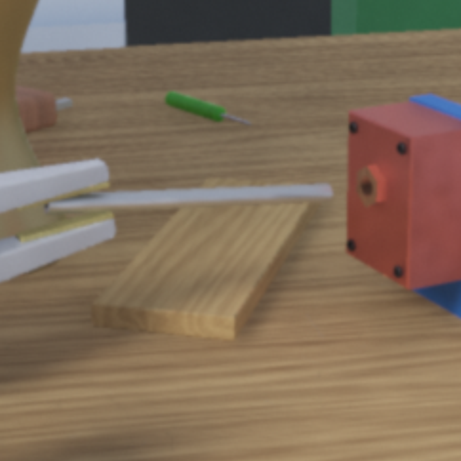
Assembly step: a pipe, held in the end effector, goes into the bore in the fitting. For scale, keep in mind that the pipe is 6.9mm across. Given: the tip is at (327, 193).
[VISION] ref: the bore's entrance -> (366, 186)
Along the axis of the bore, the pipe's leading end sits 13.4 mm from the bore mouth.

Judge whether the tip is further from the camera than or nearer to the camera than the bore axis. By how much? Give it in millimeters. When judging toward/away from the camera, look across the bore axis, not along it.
further, 6.2 mm

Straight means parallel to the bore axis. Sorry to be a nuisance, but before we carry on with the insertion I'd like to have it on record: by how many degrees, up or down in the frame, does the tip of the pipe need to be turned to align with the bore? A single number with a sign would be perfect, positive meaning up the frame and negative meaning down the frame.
+6°

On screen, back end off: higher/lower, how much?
Higher, 6°
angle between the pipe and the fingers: 12°
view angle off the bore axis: 59°
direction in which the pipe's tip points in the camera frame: [0.93, -0.04, 0.36]
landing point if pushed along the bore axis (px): (358, 187)
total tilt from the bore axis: 6°
